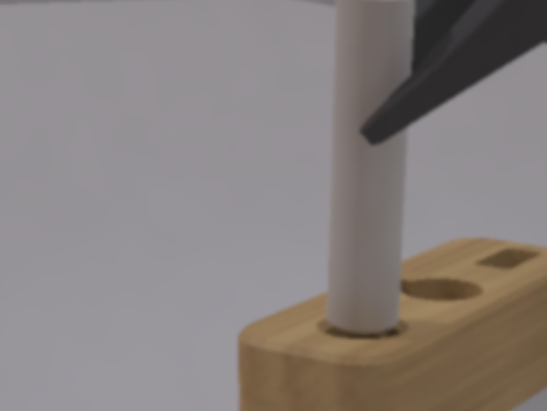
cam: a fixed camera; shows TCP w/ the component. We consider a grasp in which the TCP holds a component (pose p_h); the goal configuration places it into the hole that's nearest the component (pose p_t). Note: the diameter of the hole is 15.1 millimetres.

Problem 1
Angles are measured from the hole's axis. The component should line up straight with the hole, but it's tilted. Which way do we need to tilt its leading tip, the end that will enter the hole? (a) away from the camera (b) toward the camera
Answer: b

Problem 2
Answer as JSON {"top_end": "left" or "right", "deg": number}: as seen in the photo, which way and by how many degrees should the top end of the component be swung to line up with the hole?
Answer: {"top_end": "left", "deg": 2}

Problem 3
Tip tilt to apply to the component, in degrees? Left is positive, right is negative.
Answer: -2°

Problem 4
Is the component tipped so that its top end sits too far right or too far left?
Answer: right
